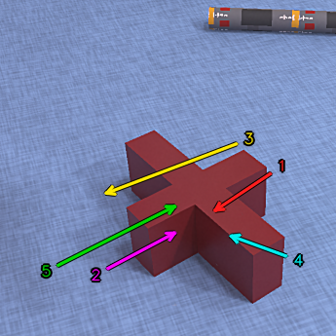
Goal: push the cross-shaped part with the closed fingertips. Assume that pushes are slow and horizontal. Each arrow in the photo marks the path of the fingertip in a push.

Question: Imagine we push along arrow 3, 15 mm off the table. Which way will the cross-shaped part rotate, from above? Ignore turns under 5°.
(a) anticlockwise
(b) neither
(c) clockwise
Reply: a
